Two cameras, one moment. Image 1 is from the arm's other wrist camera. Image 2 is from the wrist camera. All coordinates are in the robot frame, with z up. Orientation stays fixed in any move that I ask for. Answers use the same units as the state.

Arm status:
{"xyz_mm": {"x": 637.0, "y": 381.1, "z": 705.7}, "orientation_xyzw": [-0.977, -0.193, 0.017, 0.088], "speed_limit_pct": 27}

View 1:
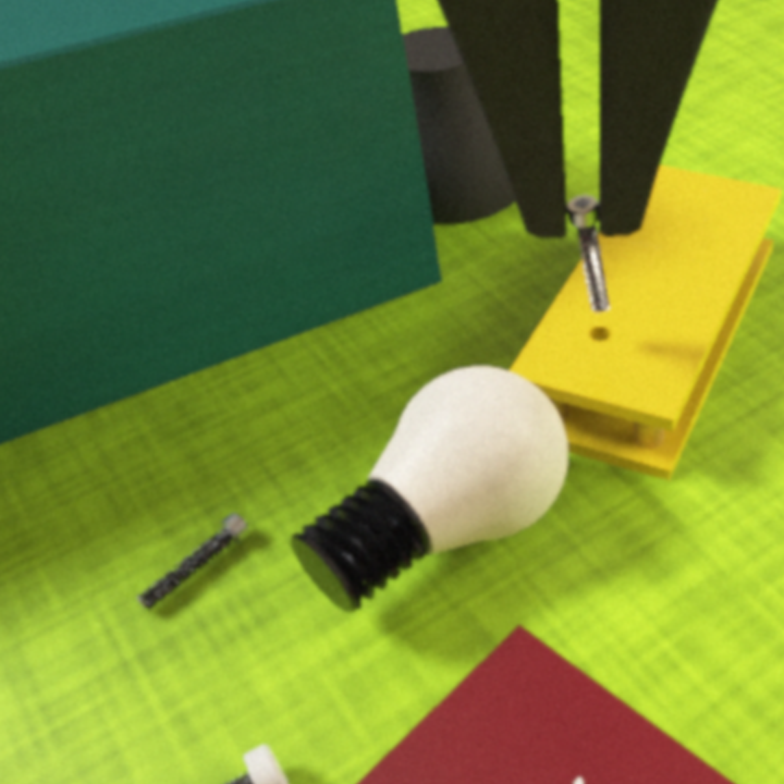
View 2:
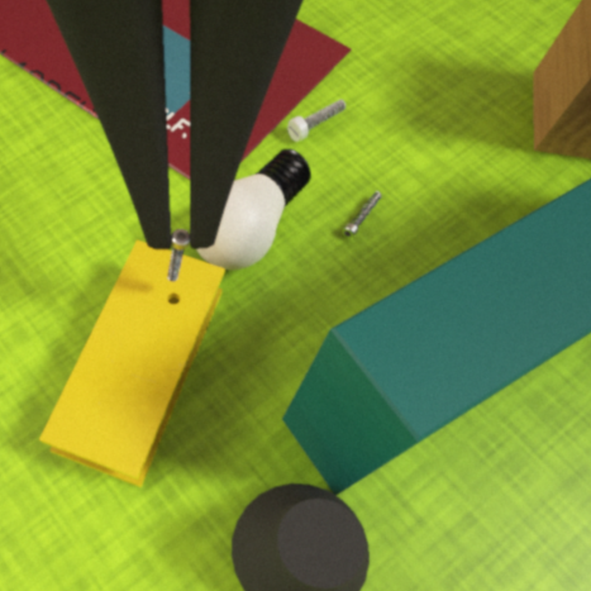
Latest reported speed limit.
27%
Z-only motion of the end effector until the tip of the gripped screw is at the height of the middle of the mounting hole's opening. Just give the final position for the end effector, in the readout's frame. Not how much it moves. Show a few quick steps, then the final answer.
Now at {"x": 637.0, "y": 381.1, "z": 705.7}
Move by {"x": 0.0, "y": 0.0, "z": -7.5}
x: 637.0 + 0.0 = 637.0
y: 381.1 + 0.0 = 381.1
z: 705.7 - 7.5 = 698.2
Final answer: {"x": 637.0, "y": 381.1, "z": 698.2}
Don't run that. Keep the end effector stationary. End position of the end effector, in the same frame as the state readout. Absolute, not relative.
{"x": 637.0, "y": 381.1, "z": 705.7}
